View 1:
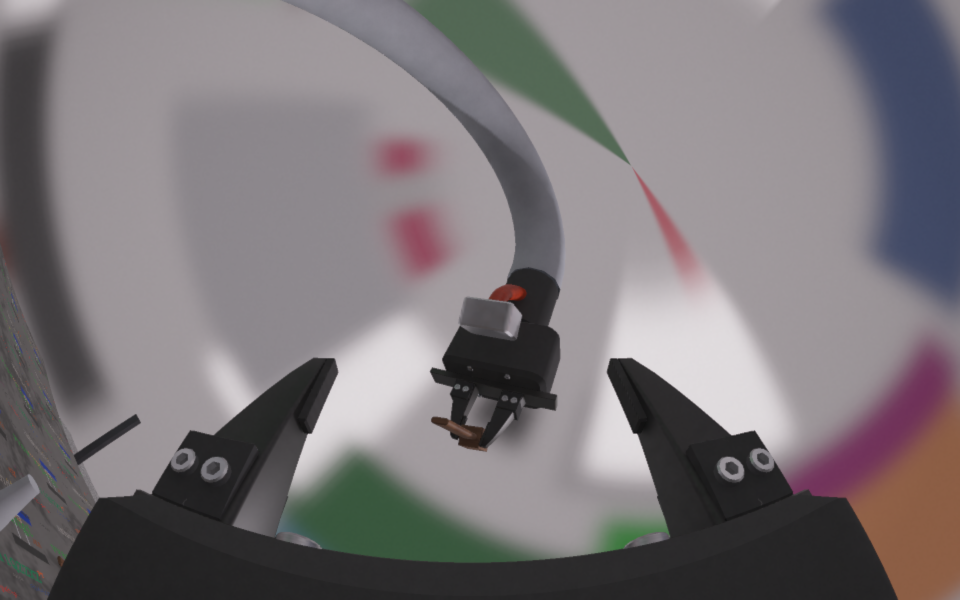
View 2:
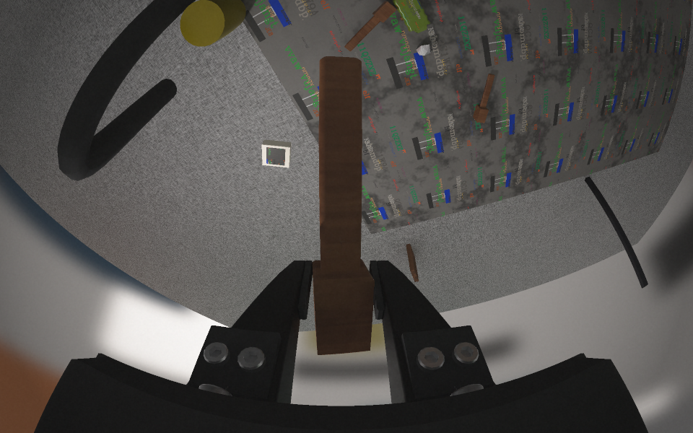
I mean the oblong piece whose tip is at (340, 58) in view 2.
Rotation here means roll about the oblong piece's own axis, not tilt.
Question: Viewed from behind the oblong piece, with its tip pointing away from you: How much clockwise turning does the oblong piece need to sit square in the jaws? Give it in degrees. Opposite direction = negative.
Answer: -7
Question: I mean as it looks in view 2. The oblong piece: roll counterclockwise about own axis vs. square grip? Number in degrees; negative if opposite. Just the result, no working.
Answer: -7
